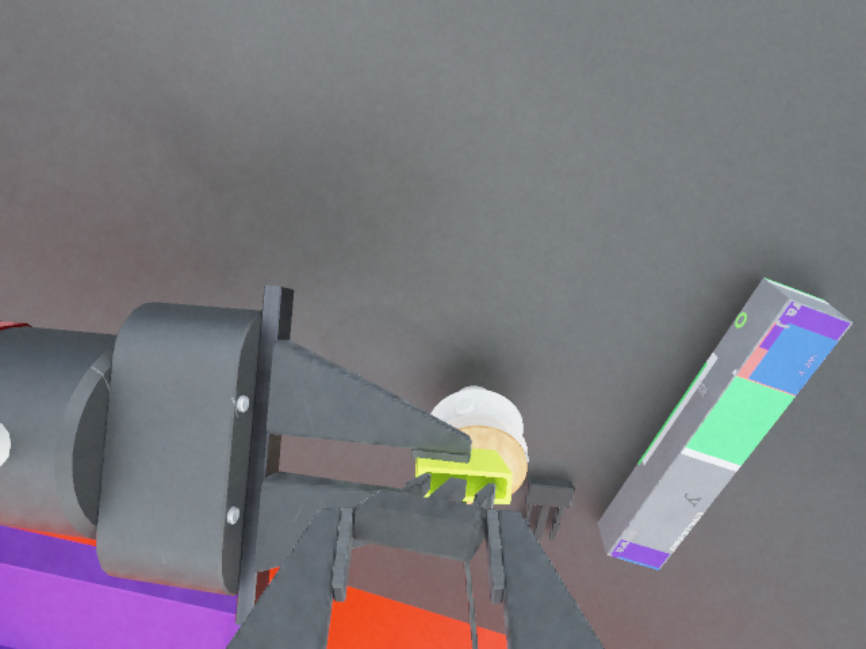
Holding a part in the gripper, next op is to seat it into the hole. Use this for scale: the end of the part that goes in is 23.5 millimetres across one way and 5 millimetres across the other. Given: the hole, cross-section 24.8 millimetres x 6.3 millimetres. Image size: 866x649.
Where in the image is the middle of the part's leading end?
(458, 486)
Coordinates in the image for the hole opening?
(464, 485)
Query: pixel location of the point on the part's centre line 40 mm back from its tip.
(416, 527)
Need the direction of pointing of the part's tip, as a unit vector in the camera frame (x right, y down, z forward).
[0.27, 0.04, 0.96]
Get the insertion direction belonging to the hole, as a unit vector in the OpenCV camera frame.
[-0.03, 0.01, 1.00]
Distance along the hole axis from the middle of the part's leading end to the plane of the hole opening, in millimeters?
4.1 mm
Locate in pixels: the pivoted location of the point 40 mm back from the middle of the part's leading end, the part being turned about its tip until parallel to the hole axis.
(472, 535)
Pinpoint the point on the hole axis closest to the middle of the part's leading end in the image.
(465, 489)
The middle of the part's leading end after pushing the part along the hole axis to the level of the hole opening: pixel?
(457, 483)
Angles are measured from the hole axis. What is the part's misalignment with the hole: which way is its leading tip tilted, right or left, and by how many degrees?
Right, 16 degrees
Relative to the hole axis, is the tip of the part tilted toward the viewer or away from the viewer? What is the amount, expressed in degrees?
Away, 7°
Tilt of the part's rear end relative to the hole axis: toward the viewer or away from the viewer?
Toward
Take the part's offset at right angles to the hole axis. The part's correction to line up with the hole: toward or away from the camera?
Away
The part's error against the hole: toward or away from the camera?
Toward
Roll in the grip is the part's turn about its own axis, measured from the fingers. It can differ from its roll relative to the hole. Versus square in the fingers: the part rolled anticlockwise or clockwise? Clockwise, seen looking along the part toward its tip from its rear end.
Clockwise
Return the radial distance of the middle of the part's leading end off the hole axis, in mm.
2.1 mm
